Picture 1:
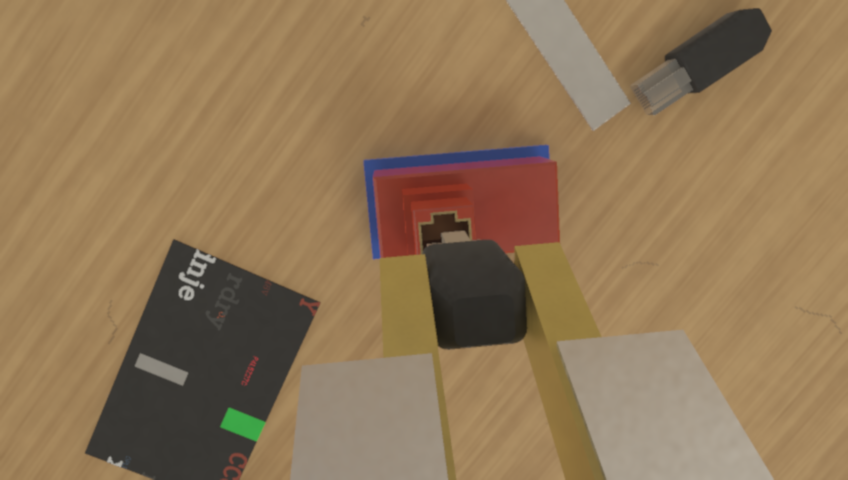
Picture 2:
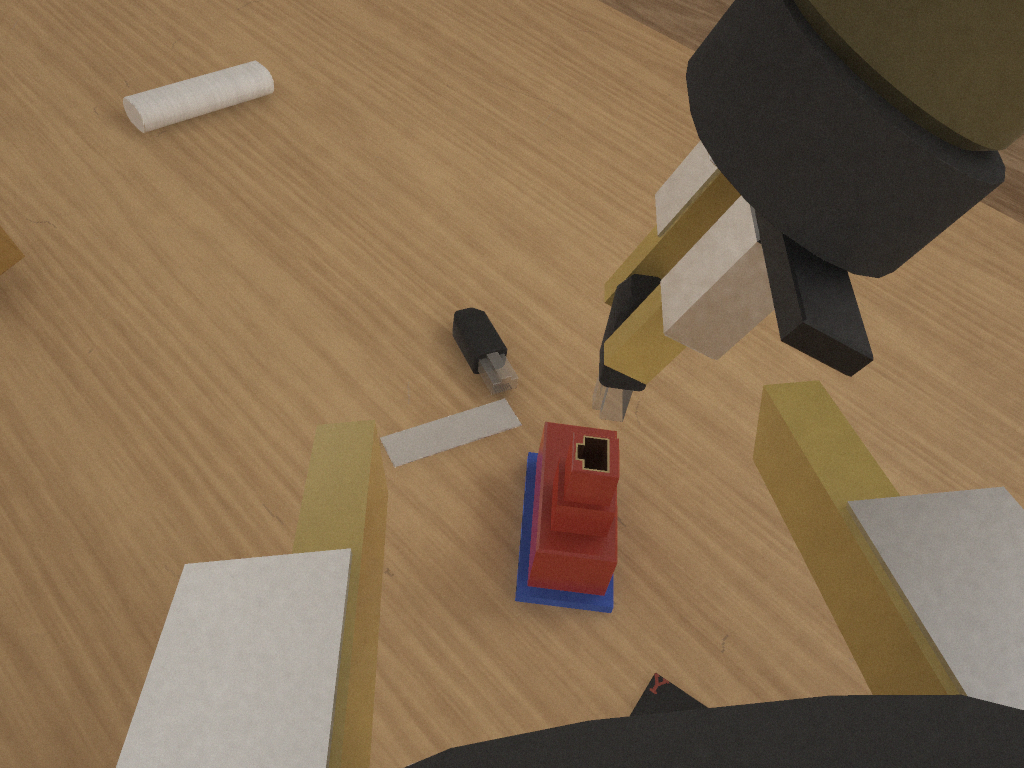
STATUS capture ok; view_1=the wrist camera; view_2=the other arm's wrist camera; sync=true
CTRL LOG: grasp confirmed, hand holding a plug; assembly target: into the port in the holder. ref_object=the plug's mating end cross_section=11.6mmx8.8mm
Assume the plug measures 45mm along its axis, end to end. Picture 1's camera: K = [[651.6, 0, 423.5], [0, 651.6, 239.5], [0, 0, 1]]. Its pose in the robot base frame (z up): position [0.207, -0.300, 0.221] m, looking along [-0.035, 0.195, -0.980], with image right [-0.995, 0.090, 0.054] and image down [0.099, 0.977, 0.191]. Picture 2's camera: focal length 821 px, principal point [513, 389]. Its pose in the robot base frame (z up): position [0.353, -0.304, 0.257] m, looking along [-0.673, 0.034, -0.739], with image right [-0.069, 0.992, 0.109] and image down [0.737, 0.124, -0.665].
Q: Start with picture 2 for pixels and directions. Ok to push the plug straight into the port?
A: Yes. It's lined up and straight, so guide it straight in.
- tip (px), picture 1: [454, 256]
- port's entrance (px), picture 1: [445, 236]
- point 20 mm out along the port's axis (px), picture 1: [453, 253]
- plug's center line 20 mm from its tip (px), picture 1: [465, 279]
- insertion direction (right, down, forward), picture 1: [-0.05, -0.19, 0.98]
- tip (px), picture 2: [611, 405]
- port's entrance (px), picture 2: [596, 453]
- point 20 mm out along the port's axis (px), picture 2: [608, 412]
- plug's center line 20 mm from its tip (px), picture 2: [625, 357]
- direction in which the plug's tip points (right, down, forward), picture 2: [-0.11, 0.66, 0.74]
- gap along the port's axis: 22.9 mm
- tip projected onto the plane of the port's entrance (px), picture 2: [596, 454]
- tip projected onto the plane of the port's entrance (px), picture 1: [445, 236]
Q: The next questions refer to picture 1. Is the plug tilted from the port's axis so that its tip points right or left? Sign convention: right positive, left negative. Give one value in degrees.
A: 0
